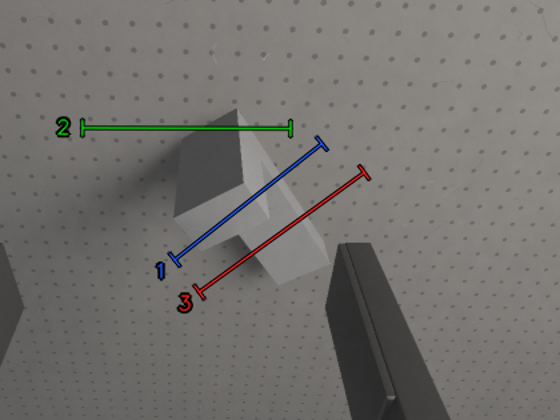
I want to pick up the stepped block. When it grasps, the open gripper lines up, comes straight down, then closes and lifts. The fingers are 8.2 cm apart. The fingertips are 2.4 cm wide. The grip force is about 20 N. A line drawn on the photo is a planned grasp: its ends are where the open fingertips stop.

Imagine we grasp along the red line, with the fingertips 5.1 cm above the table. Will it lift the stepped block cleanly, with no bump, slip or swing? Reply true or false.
false
